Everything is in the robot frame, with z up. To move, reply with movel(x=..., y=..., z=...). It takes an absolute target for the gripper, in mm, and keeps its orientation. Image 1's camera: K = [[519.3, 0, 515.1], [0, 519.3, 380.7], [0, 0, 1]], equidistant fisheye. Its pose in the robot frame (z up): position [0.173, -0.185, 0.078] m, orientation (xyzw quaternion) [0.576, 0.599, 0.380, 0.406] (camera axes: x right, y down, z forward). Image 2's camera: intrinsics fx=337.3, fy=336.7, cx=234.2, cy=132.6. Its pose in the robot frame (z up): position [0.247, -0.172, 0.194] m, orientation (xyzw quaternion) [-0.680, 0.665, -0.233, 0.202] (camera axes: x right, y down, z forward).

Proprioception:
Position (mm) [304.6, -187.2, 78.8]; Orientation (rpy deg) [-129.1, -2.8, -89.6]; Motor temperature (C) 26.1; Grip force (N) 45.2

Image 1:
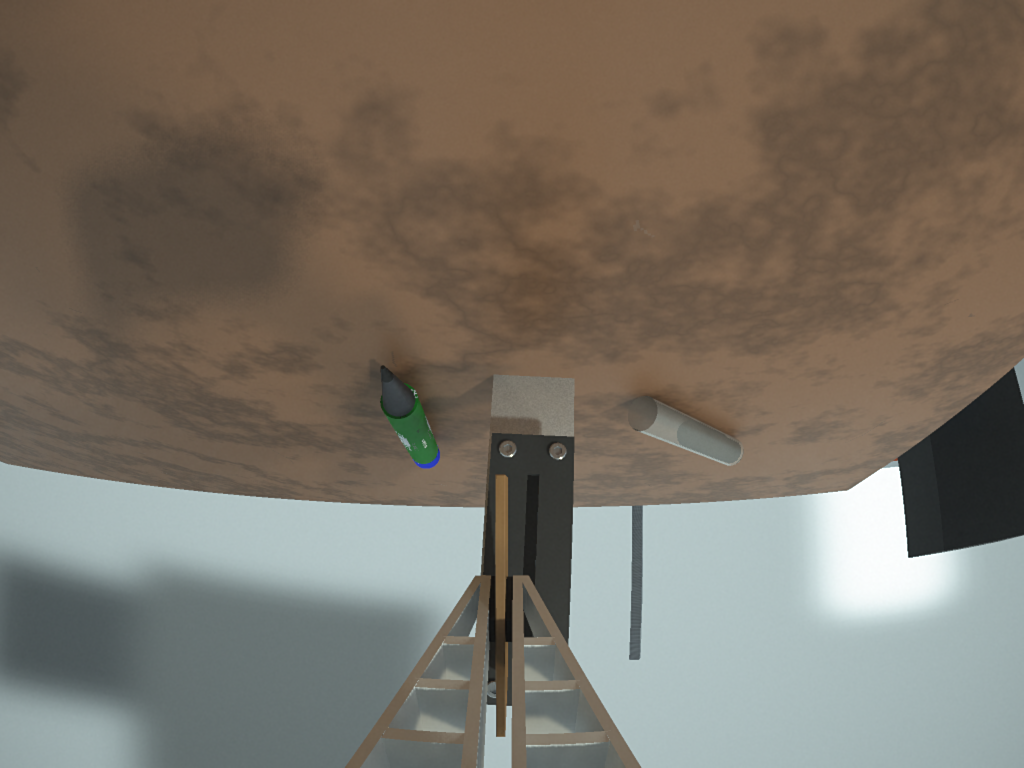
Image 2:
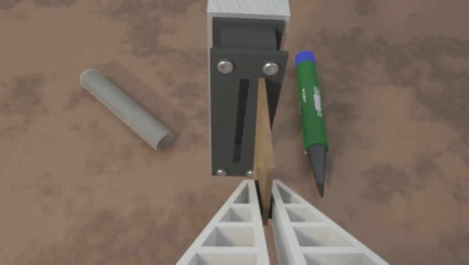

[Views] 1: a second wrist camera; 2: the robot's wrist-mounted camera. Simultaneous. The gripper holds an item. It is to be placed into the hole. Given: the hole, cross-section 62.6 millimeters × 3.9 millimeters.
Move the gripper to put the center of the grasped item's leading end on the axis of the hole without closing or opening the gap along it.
movel(x=304.6, y=-179.7, z=76.2)
